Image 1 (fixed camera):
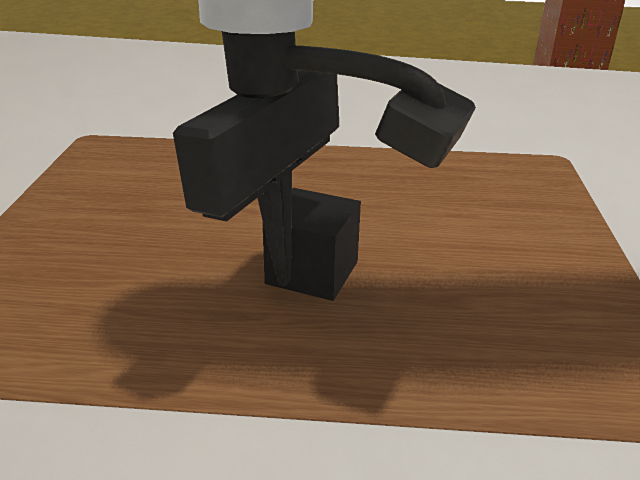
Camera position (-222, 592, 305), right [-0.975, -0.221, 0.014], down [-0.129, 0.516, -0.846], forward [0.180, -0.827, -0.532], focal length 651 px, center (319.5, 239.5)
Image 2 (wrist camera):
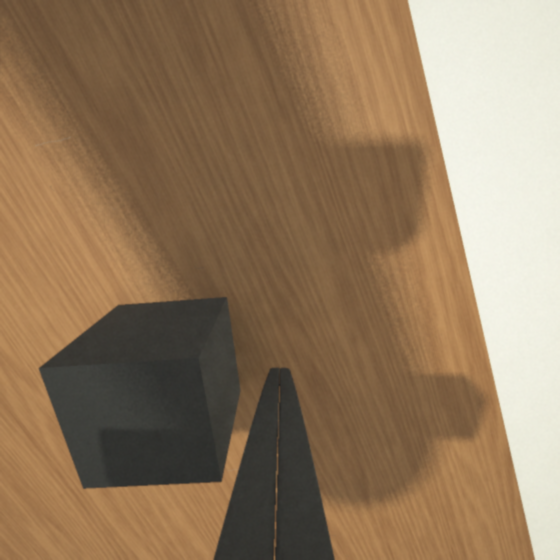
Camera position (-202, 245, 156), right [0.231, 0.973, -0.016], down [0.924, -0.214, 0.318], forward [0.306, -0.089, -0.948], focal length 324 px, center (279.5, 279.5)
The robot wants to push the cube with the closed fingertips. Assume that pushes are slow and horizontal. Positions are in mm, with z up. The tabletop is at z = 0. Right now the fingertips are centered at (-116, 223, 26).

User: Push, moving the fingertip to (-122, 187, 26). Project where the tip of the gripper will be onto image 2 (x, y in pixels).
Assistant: (203, 374)

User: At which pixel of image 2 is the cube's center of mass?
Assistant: (163, 381)

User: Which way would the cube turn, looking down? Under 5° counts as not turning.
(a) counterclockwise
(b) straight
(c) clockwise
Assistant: b
